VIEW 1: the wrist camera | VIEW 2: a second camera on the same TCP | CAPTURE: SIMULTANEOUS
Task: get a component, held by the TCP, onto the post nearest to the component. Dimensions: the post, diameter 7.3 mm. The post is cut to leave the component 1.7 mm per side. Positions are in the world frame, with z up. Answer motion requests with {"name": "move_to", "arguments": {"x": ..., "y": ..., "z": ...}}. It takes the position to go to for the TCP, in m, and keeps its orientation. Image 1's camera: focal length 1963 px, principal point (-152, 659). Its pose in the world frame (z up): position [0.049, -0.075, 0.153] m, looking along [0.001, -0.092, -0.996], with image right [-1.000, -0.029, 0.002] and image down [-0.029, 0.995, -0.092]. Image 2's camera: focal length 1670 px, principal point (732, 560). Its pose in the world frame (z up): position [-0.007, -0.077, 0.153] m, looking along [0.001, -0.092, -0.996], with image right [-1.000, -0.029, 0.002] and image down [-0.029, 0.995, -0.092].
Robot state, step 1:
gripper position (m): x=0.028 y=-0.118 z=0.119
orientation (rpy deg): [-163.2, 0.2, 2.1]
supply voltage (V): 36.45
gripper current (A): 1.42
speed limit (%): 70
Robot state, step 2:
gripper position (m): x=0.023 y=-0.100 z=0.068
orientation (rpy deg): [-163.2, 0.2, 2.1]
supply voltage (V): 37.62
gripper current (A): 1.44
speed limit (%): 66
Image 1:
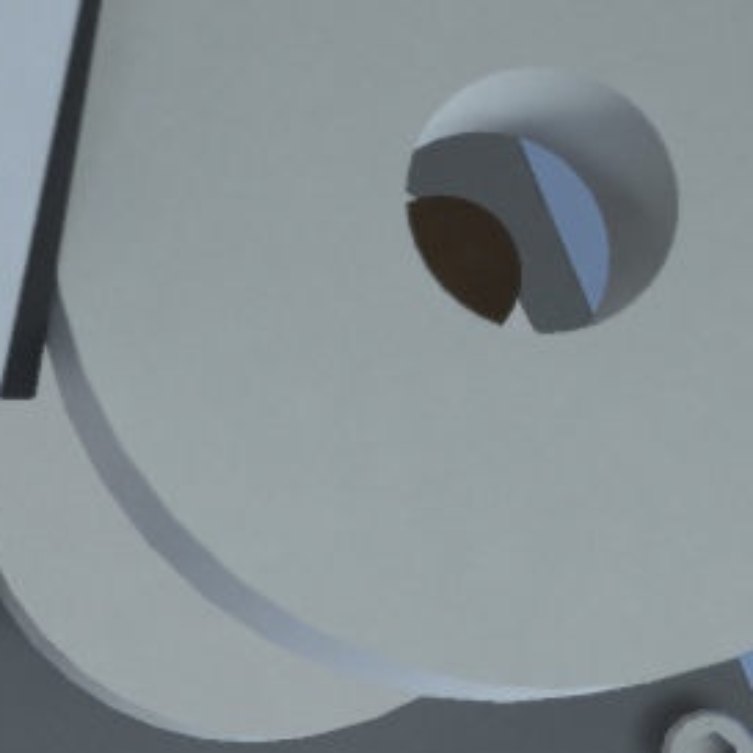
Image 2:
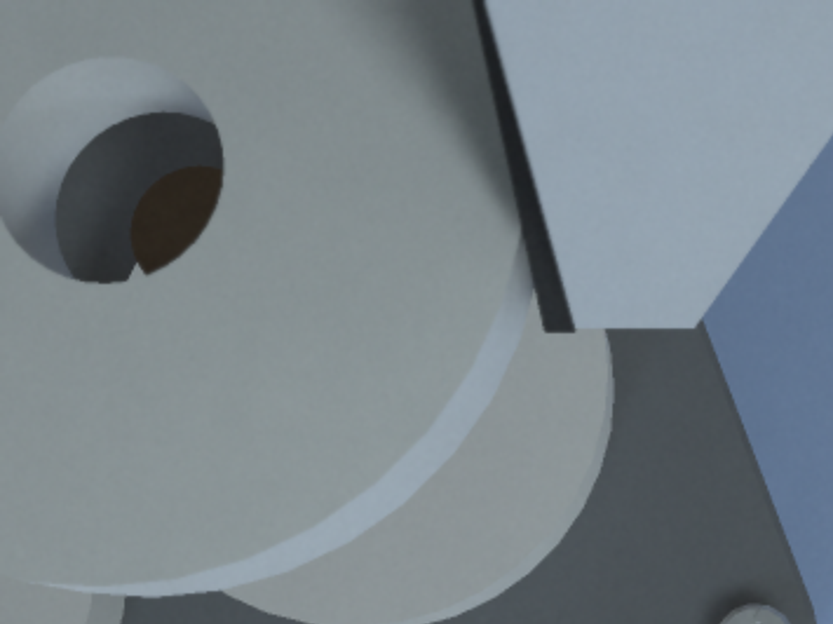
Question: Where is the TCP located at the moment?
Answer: x=0.023 y=-0.100 z=0.068

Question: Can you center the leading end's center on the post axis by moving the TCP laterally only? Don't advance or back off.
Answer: {"name": "move_to", "arguments": {"x": 0.023, "y": -0.101, "z": 0.068}}

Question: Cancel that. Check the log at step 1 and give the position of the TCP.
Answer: x=0.028 y=-0.118 z=0.119

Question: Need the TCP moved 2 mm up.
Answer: {"name": "move_to", "arguments": {"x": 0.023, "y": -0.100, "z": 0.070}}
